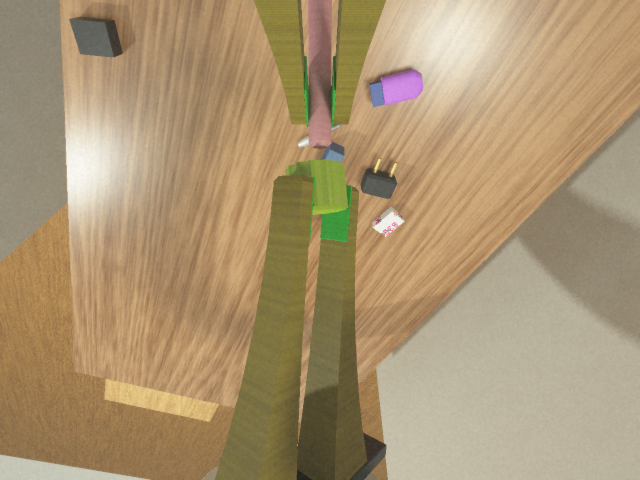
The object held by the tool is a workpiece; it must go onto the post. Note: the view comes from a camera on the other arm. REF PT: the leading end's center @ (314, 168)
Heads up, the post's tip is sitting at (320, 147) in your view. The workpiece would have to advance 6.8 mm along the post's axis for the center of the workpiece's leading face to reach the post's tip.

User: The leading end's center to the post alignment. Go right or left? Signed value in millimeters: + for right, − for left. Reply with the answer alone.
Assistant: 1.7

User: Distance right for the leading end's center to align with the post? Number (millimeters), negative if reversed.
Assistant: 1.7

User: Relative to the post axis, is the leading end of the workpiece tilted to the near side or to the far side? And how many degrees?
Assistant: Far side, 6°

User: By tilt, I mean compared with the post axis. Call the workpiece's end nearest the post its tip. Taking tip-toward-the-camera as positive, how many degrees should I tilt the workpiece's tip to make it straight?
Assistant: 6 degrees

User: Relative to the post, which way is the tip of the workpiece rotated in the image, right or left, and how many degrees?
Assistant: Left, 5 degrees

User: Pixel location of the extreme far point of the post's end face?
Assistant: (319, 148)

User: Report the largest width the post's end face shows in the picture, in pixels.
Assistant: 15 px

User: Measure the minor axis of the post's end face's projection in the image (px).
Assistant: 3 px

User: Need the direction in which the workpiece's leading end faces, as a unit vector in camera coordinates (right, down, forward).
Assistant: [-0.08, -1.00, 0.06]

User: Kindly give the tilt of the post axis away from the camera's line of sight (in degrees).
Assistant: 77°

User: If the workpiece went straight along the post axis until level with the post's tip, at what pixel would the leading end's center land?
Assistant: (314, 146)

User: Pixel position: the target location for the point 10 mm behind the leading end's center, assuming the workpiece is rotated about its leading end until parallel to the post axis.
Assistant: (314, 199)
